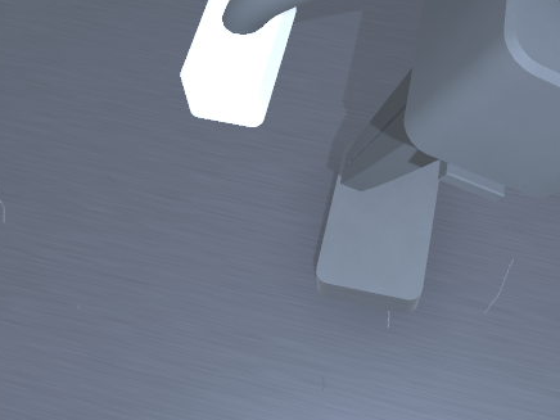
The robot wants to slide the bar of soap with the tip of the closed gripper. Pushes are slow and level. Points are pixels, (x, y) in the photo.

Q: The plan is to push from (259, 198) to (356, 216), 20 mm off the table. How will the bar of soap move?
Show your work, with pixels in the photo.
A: In the photo, it goes mostly right.
The center of mass is at (379, 224). Projected to the push's height, it's at (380, 220).
The push's line passes through the center of mass.
Pushing right, through the center of mass, slides it with almost no turn.
Answer: It slides along with almost no turn.
